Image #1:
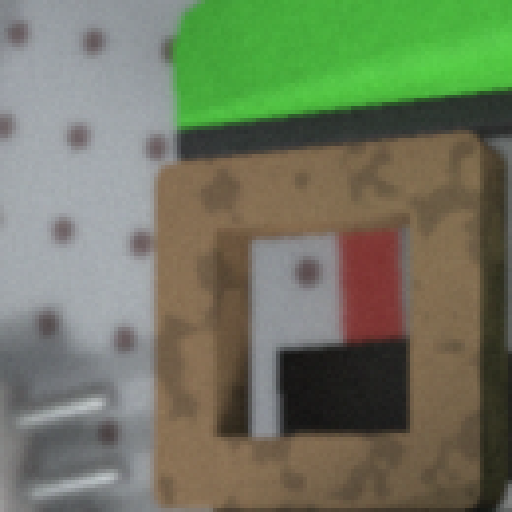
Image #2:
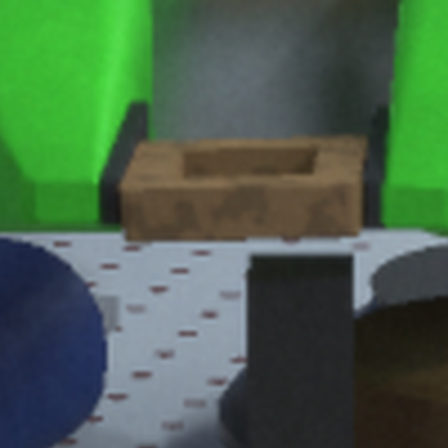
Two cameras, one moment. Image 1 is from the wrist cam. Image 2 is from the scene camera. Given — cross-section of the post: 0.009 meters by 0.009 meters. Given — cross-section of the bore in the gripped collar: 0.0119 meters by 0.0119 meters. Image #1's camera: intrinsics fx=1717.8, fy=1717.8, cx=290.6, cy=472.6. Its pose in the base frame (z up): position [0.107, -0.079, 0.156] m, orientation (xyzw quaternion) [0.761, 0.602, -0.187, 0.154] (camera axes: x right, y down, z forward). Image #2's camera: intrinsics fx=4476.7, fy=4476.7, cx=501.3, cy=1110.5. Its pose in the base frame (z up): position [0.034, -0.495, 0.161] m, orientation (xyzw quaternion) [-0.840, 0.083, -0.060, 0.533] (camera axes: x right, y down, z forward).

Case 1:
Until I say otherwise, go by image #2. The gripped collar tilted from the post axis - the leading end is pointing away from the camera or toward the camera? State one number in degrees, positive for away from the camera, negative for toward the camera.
-2
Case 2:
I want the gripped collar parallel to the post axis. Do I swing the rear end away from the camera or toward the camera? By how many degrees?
2 deg toward
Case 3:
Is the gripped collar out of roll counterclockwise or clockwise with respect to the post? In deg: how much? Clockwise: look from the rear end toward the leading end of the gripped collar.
2 deg clockwise
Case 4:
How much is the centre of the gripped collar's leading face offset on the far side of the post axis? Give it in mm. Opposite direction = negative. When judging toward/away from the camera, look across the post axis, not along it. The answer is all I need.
2.2
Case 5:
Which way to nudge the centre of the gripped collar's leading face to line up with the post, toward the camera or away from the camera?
Toward
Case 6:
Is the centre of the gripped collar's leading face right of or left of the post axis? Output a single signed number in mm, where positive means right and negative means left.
-4.3
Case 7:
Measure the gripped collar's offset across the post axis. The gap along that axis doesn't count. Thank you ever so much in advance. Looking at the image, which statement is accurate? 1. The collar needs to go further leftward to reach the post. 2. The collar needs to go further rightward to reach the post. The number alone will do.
2
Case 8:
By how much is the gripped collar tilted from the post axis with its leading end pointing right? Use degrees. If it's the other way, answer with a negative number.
2
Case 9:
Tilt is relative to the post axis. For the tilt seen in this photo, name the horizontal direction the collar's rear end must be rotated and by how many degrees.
Right, 2°
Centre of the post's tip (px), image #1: (343, 416)
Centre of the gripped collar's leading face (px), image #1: (343, 336)
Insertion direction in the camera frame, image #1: [0.47, -0.01, 0.88]
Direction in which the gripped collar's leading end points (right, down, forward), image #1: [0.45, 0.03, 0.89]
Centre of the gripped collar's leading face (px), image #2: (249, 215)
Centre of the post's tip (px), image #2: (300, 266)
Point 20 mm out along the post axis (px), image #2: (299, 30)
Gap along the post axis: 3.8 mm
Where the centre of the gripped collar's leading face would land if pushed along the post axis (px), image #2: (249, 260)
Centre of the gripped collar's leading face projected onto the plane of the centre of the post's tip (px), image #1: (372, 340)
